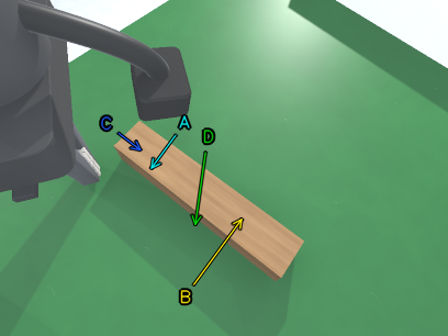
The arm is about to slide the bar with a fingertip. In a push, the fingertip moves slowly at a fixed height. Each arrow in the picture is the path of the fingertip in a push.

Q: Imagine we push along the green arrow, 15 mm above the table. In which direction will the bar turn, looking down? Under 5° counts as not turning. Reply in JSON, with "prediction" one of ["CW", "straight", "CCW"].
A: {"prediction": "CCW"}
